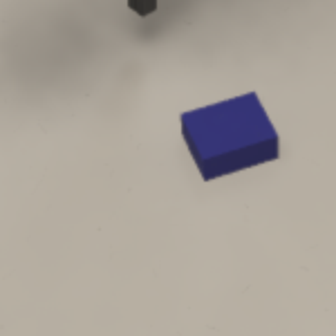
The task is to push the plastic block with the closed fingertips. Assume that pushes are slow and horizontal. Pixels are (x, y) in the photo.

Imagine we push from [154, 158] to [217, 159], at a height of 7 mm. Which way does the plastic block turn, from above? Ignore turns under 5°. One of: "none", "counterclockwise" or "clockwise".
counterclockwise
